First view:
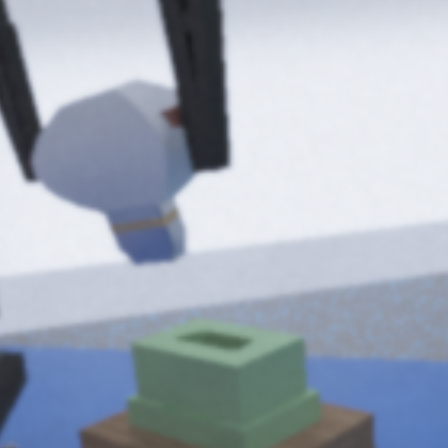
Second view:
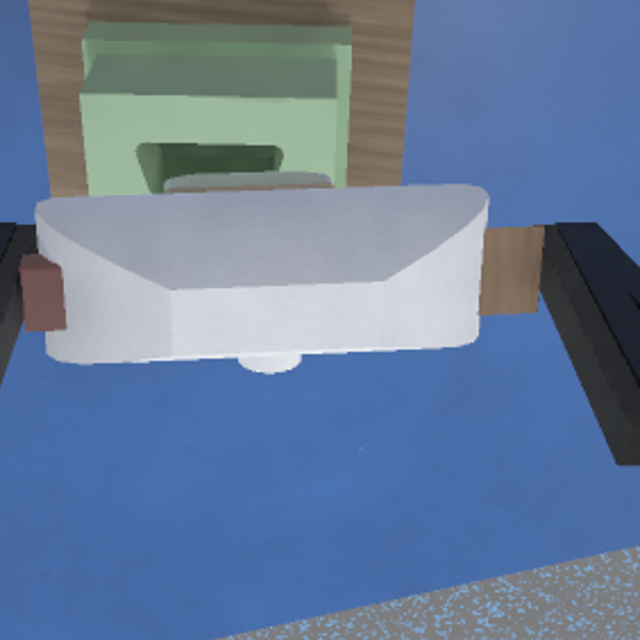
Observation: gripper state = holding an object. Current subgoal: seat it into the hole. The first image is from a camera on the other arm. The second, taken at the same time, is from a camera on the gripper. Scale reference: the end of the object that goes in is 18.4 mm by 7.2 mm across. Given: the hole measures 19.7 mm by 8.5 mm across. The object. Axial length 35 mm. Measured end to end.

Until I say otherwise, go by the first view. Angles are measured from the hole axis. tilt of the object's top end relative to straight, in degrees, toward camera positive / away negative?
+1.7°
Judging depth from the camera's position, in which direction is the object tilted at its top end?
Toward the camera's position
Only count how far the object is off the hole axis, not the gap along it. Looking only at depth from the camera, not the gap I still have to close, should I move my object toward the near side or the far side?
Toward the far side.
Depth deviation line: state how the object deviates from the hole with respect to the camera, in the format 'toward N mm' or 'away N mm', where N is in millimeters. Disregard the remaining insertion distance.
toward 0.9 mm
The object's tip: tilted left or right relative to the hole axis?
right
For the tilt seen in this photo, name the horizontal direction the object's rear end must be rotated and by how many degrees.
Right, 14.2°
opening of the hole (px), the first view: [215, 339]
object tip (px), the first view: [161, 258]
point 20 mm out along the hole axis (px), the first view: [206, 251]
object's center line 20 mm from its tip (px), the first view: [126, 168]
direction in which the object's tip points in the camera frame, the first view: [0.32, 0.86, 0.39]
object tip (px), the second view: [244, 194]
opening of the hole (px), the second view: [209, 172]
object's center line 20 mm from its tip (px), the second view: [260, 256]
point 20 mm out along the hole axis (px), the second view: [194, 251]
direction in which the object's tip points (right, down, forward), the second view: [-0.09, -0.37, 0.92]
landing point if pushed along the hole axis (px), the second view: [254, 120]
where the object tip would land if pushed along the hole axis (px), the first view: [172, 345]
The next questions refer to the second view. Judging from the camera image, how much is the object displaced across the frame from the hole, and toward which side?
4.7 mm toward the right
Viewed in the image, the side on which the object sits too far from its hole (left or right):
Right
